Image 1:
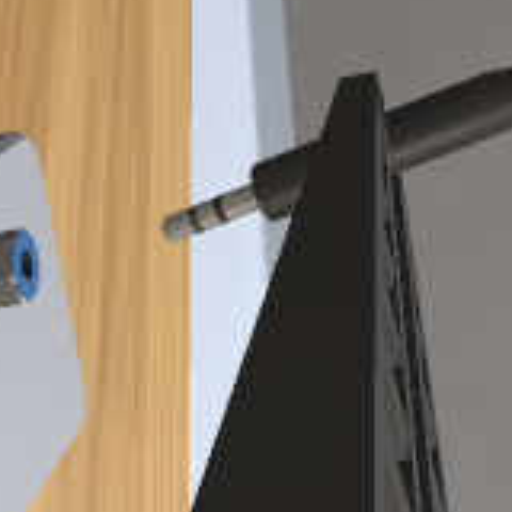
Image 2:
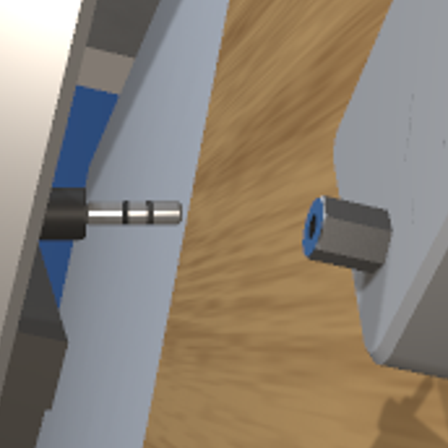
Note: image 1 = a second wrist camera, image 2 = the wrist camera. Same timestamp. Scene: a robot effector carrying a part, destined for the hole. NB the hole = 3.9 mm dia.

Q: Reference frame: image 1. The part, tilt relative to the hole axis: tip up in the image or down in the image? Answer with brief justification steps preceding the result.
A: Tip at (166, 231)
30 mm back along its center line: (379, 147)
If it were straight, that would be at (397, 191)
The difference has a component of 45.5 px up in the image
At about 8.2 px/mm, that's 45.5 / 8.2 = 5.5 mm
Its tail end leans asin(5.5 / 30) = 11° that way, so its tip points down in the image
Answer: Down

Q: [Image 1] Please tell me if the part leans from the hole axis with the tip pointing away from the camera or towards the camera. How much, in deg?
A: 8° away

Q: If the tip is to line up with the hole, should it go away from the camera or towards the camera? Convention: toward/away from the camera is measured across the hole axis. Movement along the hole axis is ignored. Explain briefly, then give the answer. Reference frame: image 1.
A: Image 1: tip at (166, 231), hole at (26, 264)
Image 2: tip at (181, 213), hole at (312, 226)
Let g be the gap along the axis, d the offset away from image 1's camera, and s the offset downward in image 1
s ≈ -1.2 mm
In image 1 it looks 17.5 mm out along the axis: 0.93 g + 0.37 d = 17.5
In image 2 it looks 2.3 mm across the axis (down is positive): -0.8 d - 0.61 s = 2.3
Solving: g = 19.6 mm, d = -2.0 mm
Answer: Away
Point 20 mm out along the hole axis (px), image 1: (175, 239)
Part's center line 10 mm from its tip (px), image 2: (112, 213)
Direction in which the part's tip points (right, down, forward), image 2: [1.00, 0.00, 0.06]
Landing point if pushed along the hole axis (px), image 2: (310, 242)
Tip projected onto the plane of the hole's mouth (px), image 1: (19, 256)

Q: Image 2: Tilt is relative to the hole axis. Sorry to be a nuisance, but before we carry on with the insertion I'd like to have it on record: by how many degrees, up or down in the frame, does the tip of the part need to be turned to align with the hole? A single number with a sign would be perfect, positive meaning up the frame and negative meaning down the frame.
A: -13°

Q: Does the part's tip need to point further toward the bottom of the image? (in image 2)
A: Yes

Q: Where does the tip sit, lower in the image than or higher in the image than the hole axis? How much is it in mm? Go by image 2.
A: 2.3 mm lower
